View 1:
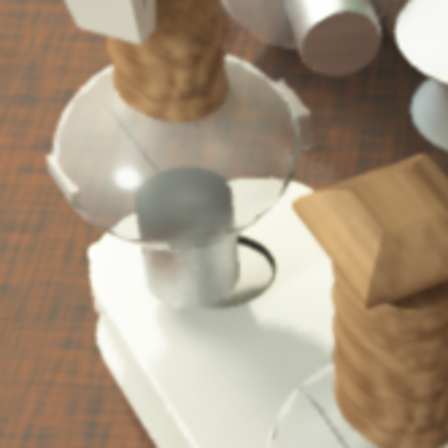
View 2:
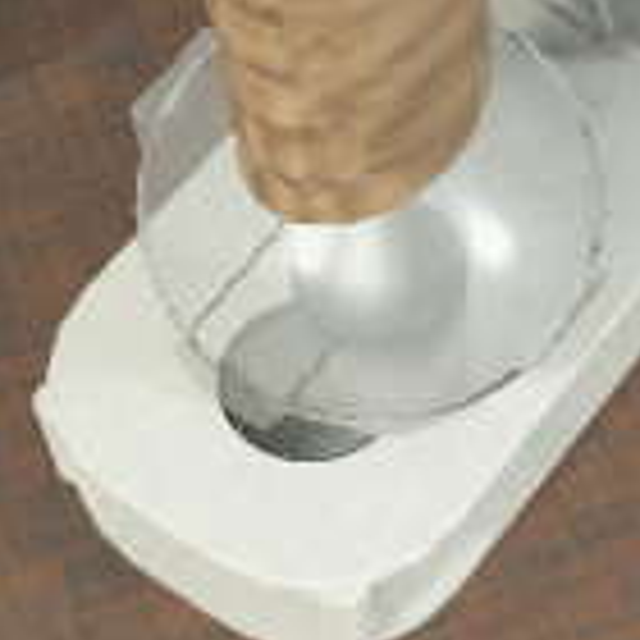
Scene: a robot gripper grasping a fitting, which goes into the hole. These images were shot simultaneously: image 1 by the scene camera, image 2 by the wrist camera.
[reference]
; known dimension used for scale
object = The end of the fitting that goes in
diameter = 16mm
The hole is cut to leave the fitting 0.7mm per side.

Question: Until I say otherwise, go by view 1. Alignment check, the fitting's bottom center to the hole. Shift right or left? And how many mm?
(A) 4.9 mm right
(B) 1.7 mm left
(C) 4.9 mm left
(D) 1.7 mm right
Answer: A

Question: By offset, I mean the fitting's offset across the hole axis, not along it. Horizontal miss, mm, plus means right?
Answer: -4.9 mm

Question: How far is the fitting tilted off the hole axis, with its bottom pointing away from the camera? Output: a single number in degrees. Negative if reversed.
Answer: -2

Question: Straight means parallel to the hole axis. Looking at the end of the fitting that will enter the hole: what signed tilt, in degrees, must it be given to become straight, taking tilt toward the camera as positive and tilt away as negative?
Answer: -2°

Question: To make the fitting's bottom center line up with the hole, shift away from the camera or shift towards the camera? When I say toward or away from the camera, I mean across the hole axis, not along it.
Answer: away
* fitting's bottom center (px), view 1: x=192, y=279
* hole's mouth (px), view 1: x=221, y=270
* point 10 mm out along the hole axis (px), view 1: x=218, y=226
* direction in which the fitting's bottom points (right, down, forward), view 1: [-0.01, 0.79, 0.62]
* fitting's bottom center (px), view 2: x=388, y=366
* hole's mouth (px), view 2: x=311, y=379
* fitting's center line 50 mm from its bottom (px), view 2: x=358, y=31
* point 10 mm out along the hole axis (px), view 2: x=304, y=323
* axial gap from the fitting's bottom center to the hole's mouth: 3.9 mm
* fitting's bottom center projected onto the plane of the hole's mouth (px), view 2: x=389, y=387
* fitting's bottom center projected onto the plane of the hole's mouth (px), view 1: x=194, y=296

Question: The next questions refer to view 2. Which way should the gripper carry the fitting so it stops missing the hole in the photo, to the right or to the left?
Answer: It should carry it to the left.

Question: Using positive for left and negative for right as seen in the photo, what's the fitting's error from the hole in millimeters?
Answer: -7.5 mm
